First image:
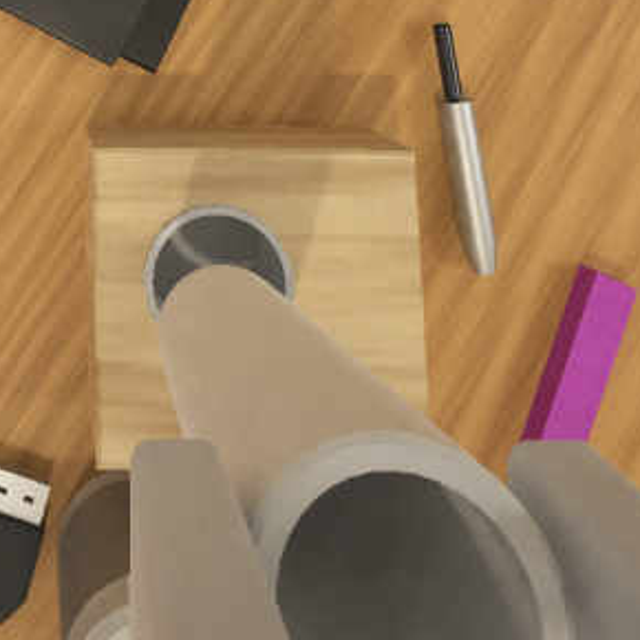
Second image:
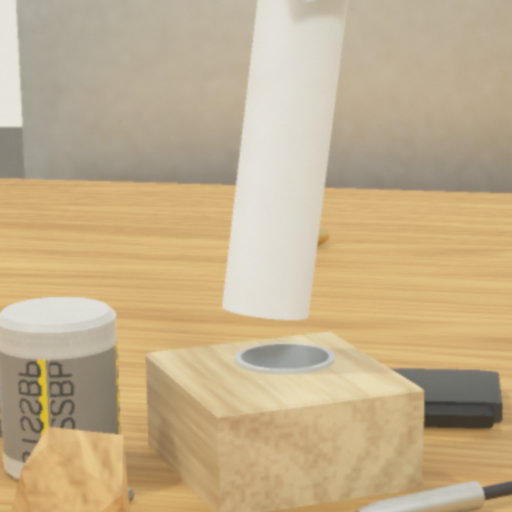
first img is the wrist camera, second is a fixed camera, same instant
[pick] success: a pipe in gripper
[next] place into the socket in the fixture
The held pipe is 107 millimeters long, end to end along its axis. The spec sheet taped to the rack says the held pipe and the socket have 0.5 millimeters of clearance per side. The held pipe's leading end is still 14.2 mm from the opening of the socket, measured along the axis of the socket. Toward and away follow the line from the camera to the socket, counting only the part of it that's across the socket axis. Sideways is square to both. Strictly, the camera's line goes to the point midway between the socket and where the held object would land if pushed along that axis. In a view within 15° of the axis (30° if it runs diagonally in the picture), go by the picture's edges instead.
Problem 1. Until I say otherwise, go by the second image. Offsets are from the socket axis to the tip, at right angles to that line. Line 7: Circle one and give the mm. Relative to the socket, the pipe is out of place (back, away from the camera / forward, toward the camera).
Forward, toward the camera, 0.7 mm

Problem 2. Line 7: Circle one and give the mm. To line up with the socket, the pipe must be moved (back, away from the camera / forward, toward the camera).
Back, away from the camera, 0.7 mm

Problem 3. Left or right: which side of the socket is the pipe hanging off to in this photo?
left

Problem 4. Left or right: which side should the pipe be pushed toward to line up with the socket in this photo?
right

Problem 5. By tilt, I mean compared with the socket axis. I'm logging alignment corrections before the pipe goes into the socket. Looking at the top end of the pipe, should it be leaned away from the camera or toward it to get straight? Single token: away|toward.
toward

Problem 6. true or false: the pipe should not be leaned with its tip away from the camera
false

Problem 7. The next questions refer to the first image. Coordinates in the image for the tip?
[227, 340]

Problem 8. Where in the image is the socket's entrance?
[219, 283]

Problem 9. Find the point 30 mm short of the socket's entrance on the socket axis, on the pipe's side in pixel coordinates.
[253, 340]

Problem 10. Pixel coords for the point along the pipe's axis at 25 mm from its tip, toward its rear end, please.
[247, 372]

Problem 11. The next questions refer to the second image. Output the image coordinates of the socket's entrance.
[284, 356]

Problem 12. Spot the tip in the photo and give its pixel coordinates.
[265, 311]

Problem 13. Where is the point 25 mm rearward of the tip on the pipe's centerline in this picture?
[275, 229]

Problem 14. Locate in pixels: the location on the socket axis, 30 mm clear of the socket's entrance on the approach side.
[284, 260]

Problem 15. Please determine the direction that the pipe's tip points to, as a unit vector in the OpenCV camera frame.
[-0.11, 0.98, 0.17]

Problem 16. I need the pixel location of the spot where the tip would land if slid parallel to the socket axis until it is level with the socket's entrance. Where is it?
[265, 356]

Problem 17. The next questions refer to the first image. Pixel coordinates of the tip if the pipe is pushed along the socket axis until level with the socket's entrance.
[212, 313]
